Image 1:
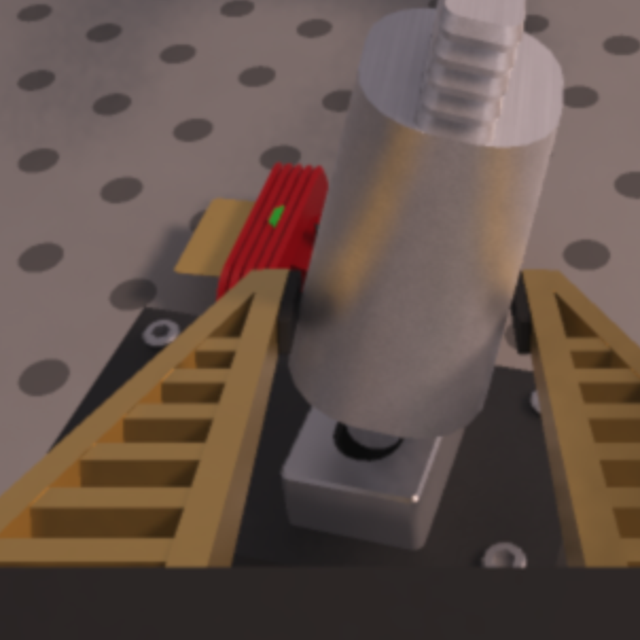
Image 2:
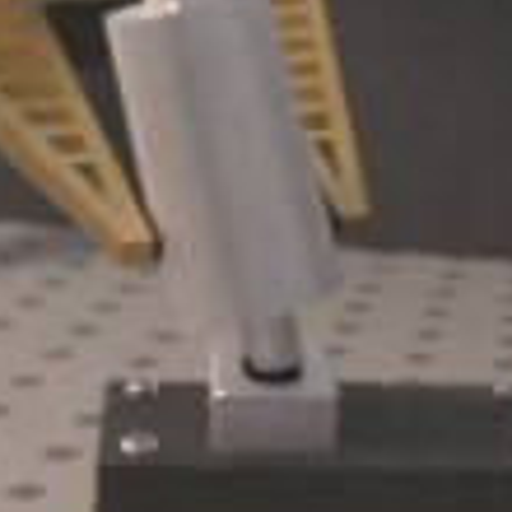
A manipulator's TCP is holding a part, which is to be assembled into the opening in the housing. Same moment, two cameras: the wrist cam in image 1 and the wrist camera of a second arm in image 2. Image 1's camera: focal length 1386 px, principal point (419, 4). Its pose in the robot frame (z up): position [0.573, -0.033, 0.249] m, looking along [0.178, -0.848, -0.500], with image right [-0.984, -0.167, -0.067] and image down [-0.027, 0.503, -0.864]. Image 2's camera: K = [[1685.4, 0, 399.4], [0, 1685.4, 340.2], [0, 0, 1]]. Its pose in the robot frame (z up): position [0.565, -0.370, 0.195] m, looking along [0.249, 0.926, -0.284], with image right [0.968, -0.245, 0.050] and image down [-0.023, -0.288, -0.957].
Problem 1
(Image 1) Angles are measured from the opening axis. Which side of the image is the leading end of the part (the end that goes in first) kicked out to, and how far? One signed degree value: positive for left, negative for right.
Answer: 13.9°

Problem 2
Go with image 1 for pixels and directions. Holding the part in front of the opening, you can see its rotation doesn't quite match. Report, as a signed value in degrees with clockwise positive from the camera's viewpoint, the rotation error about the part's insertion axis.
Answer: -10.3 degrees

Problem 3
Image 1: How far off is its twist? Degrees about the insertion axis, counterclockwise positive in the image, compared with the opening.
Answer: +10.3

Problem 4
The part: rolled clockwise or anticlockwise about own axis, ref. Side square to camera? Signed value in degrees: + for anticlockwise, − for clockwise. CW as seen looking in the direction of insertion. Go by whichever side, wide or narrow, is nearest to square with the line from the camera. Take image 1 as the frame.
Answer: 3.3

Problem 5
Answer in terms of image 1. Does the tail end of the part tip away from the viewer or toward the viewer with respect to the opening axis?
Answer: Toward

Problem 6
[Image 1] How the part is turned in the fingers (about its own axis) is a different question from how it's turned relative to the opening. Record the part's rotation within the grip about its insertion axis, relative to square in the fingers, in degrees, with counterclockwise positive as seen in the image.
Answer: -6.7°

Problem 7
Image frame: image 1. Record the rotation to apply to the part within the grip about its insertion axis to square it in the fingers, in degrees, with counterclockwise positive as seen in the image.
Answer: +6.7°

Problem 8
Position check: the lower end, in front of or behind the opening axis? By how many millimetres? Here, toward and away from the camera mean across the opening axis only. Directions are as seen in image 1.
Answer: In front, 0.1 mm
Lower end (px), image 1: (378, 400)
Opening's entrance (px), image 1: (379, 408)
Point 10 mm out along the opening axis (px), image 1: (372, 347)
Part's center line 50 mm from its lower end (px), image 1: (462, 73)
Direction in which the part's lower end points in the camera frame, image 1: [-0.18, 0.81, 0.55]
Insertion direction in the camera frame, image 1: [0.07, 0.86, 0.50]
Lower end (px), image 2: (273, 356)
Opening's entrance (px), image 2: (273, 365)
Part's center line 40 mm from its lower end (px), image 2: (203, 75)
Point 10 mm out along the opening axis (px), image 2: (275, 296)
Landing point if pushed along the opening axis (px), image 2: (272, 365)
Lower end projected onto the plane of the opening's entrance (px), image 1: (379, 409)
